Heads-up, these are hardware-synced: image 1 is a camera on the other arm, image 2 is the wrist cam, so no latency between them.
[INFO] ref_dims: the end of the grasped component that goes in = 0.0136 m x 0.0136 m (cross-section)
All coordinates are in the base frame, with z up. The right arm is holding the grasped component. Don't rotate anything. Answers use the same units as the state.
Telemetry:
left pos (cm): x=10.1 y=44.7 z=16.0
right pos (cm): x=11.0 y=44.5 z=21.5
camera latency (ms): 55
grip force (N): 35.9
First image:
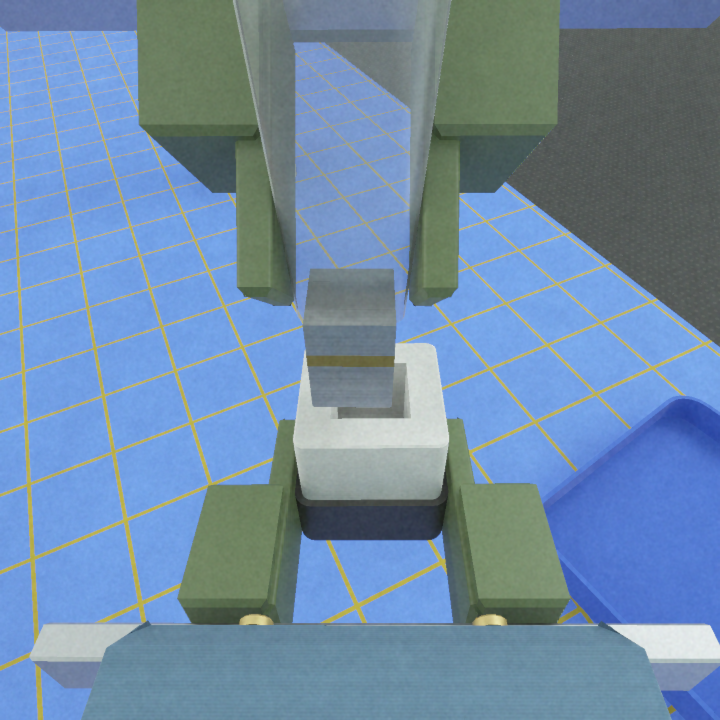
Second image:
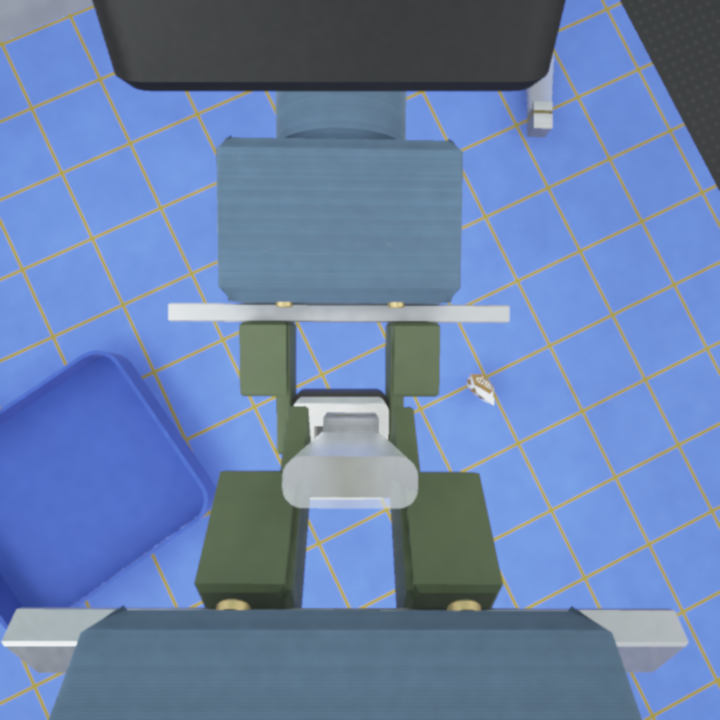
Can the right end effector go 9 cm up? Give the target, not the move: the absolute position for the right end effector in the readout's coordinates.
x=11.0 y=44.5 z=30.5
